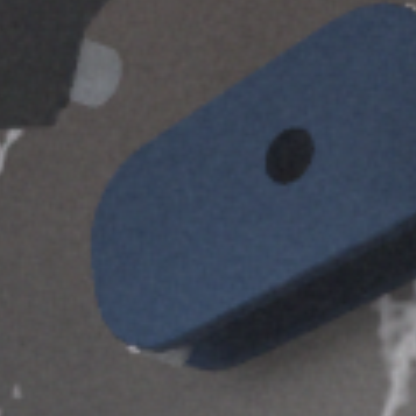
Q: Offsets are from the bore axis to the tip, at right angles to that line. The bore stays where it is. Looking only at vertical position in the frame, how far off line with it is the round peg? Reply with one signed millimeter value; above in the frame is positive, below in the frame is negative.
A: -1.4 mm
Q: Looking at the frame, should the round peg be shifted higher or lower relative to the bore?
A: Higher
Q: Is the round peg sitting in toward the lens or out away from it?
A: in
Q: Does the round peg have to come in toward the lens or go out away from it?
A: out
